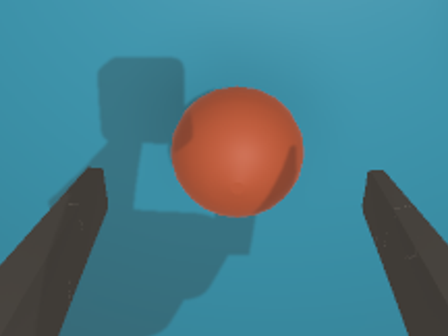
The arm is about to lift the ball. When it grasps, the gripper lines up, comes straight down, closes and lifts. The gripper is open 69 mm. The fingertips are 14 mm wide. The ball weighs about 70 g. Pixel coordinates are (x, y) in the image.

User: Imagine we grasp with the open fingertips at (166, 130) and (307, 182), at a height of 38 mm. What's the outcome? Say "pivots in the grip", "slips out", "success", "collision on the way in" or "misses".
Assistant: success
